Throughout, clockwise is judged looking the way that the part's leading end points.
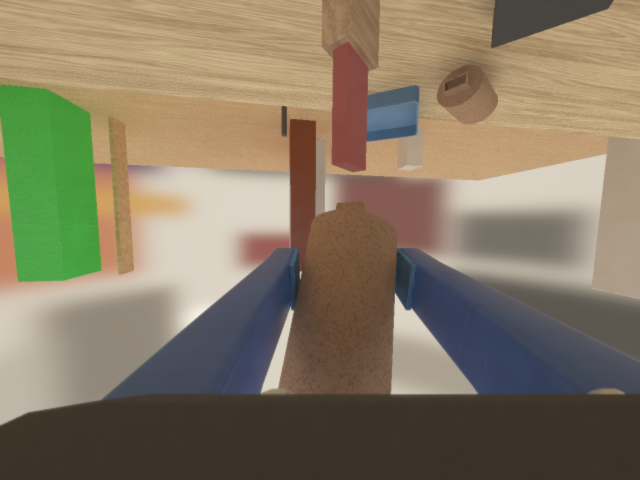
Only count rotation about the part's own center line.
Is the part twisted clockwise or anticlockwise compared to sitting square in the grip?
anticlockwise

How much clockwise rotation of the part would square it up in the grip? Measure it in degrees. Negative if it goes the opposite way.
22
